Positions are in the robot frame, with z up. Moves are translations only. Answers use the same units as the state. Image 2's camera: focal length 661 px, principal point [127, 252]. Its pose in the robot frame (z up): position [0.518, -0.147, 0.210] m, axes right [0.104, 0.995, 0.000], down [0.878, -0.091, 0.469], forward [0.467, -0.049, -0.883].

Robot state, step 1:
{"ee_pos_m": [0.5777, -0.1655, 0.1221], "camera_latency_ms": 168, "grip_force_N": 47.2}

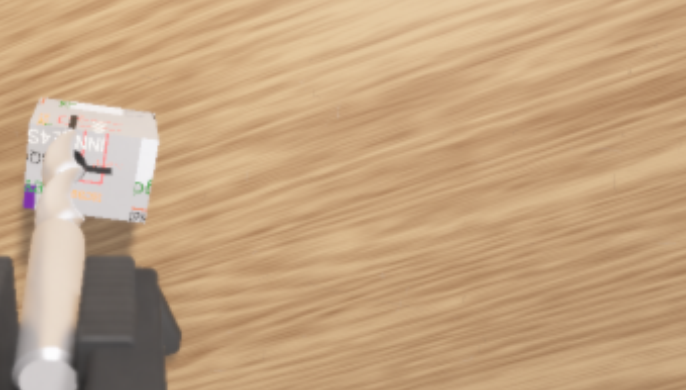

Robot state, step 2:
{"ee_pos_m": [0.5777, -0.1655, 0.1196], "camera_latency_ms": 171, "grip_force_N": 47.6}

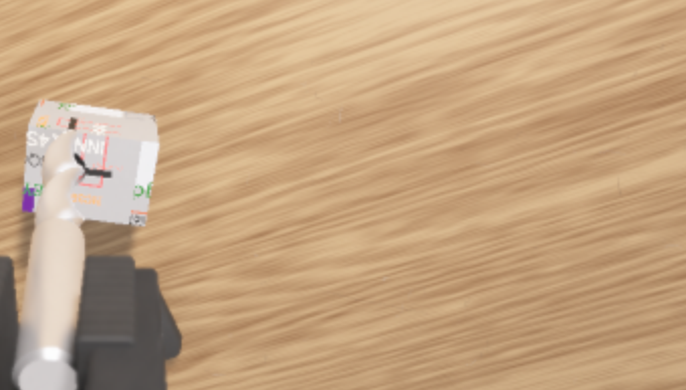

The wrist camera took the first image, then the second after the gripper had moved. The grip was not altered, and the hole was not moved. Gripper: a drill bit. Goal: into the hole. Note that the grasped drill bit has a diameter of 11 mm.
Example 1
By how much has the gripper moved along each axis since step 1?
[0.0000, 0.0000, -0.0025]
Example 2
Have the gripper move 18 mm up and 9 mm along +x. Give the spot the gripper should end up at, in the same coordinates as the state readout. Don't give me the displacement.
[0.5867, -0.1655, 0.1376]
